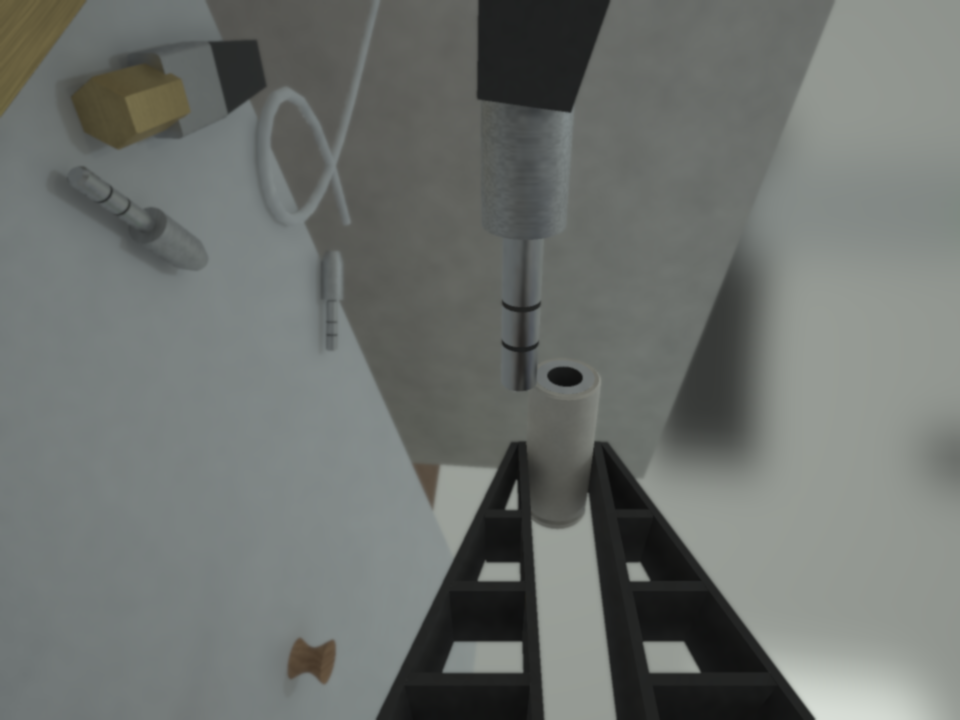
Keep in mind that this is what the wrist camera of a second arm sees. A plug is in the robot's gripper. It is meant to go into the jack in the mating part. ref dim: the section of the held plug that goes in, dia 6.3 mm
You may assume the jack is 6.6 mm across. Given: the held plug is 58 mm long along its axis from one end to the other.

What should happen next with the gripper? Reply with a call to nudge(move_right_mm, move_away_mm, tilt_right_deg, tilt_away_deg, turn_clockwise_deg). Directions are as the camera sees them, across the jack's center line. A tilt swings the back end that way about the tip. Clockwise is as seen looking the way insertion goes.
nudge(8.2, 3.7, 0, 0, 0)
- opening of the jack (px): (565, 376)
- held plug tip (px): (518, 385)
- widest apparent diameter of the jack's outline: 36 px
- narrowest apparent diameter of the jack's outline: 21 px
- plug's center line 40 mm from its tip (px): (525, 156)
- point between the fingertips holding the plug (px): (521, 94)
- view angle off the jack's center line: 55°
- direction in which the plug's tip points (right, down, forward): [0.00, 0.84, 0.54]
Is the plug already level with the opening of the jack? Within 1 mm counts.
yes
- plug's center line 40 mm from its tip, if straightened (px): (525, 156)
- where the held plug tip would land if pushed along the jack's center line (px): (518, 385)
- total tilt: 0°
